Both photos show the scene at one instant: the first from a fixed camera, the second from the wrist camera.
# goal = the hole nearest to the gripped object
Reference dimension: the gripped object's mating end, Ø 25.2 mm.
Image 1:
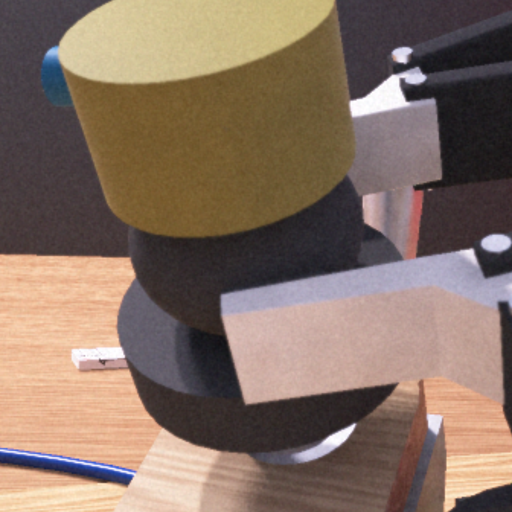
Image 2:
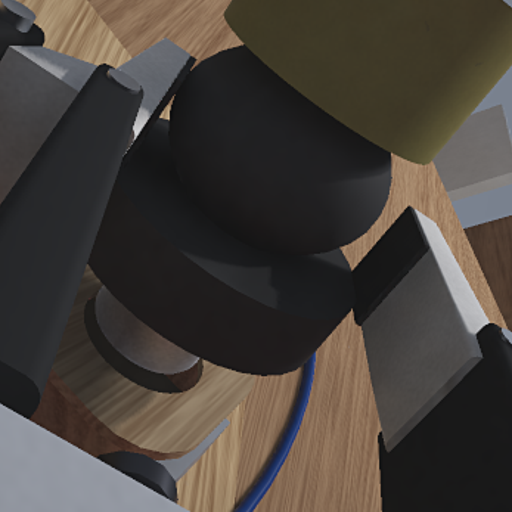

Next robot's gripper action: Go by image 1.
It's lined up and straight, so push it straight in.
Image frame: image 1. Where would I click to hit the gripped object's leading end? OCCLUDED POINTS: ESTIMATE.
(289, 412)
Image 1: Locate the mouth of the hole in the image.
(293, 413)
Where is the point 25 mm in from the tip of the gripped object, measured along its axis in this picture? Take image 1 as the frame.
(268, 326)
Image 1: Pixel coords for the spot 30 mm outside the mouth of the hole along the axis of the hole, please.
(269, 308)
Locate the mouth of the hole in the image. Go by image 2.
(145, 336)
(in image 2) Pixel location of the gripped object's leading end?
(146, 328)
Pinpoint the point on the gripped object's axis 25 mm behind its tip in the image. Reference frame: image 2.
(211, 240)
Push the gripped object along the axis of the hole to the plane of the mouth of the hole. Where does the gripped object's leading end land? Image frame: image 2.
(142, 332)
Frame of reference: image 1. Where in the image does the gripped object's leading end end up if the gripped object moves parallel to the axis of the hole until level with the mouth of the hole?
(290, 417)
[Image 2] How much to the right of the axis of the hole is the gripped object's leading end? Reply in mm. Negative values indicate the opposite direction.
-1.0
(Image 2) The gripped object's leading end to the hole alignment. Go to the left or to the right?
right
